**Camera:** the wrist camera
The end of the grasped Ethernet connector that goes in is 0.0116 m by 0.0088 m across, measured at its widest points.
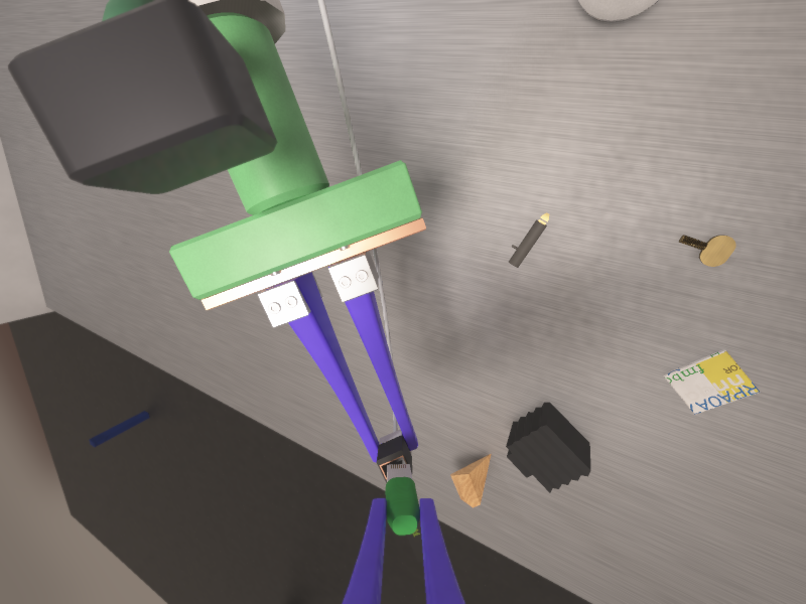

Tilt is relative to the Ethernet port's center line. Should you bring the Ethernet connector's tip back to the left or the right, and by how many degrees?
The right, 4°

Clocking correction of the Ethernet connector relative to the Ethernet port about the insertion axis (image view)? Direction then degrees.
CCW 24 deg

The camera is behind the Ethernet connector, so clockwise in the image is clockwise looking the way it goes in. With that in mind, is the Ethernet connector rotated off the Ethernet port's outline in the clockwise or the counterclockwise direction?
It's rotated off in the clockwise direction.

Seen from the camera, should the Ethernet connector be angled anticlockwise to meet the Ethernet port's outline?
Yes

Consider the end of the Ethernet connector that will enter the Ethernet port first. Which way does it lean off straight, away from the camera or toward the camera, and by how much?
Away from the camera, 2°

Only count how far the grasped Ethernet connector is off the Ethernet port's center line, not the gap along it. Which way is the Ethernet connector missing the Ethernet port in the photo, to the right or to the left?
It's missing it to the right.

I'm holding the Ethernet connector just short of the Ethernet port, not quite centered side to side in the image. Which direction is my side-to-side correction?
Leftward.
